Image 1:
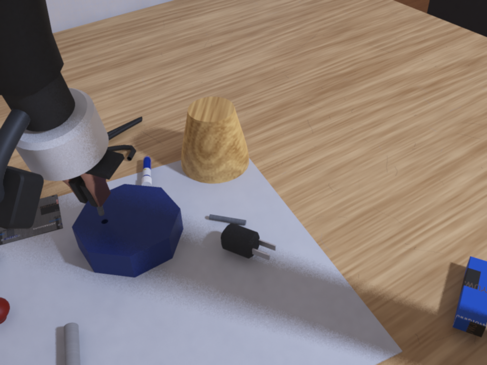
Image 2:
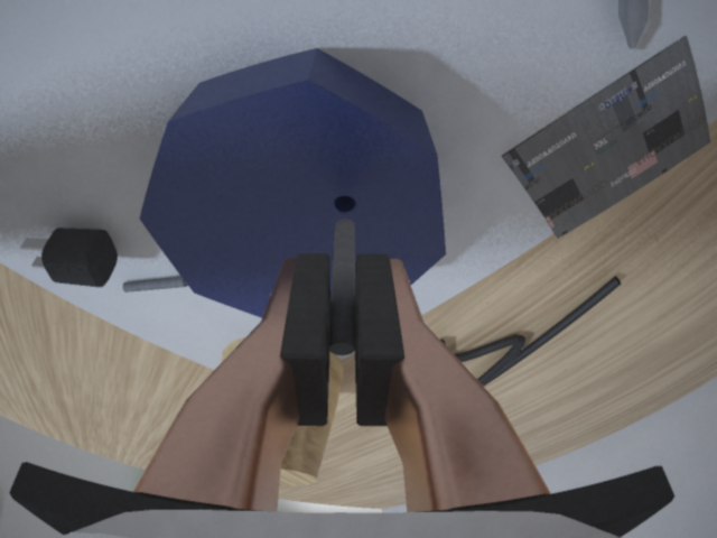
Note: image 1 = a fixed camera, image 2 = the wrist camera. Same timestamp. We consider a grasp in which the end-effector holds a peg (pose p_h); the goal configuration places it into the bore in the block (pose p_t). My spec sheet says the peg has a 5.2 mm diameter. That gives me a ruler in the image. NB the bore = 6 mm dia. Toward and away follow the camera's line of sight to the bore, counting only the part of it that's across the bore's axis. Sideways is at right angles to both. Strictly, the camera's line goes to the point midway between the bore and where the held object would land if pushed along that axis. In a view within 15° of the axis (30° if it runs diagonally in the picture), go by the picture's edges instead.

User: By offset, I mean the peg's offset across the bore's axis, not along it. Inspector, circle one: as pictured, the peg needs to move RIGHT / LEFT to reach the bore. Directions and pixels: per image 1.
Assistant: Right

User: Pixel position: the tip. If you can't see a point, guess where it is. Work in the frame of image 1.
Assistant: [101, 213]

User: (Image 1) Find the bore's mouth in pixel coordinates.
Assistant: [104, 221]

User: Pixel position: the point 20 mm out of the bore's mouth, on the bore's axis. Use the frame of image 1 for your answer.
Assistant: [100, 205]

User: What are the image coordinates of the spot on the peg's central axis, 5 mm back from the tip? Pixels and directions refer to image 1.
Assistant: [100, 209]

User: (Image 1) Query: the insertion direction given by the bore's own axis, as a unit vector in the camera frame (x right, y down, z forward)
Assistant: [0.03, 0.77, 0.64]

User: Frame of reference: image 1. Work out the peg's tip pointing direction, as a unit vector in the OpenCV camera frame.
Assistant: [0.02, 0.77, 0.64]

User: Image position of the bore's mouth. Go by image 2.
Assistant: [344, 205]

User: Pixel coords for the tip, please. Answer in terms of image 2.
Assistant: [345, 226]

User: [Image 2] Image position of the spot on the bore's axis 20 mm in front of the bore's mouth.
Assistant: [344, 256]

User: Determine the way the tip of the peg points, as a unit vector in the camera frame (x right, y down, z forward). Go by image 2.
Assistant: [0.01, -0.74, 0.67]

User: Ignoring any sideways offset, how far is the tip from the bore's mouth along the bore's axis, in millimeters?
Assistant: 10 mm

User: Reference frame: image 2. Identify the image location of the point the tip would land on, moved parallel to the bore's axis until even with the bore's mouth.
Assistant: [345, 202]

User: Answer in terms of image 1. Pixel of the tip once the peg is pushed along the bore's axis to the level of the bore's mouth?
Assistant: [103, 221]

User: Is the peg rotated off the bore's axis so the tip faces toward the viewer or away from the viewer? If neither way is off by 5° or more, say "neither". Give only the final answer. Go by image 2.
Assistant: neither

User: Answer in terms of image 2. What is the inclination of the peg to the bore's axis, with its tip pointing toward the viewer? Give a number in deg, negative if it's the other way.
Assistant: 1
